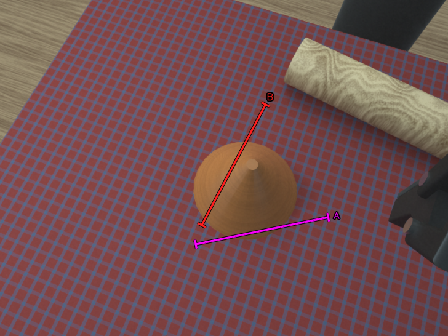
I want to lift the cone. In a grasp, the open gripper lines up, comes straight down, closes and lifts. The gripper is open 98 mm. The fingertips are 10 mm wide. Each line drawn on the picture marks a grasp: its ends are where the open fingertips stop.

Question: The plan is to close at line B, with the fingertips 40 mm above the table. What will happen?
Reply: It slips out as the fingers close.
